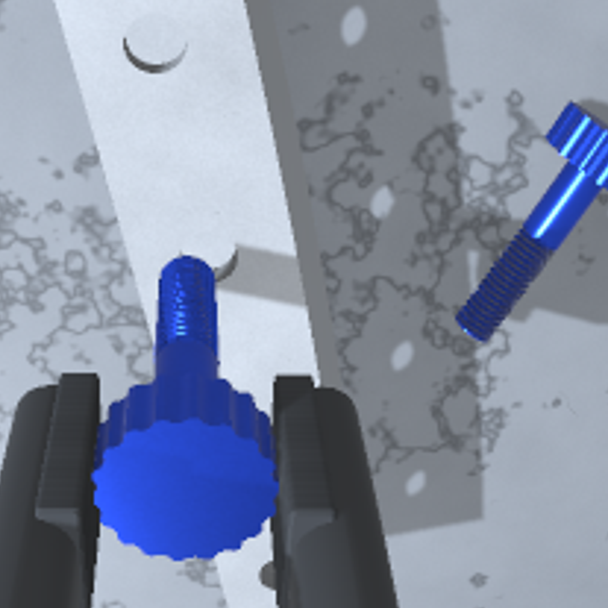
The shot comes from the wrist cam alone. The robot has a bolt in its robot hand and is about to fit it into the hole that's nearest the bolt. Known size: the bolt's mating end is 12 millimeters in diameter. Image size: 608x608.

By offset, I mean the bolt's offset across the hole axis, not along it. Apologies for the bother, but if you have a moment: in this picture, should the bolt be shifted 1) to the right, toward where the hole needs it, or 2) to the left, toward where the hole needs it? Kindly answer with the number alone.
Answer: 1
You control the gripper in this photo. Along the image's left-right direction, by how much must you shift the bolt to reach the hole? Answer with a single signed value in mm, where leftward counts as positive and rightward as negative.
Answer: -4.7 mm
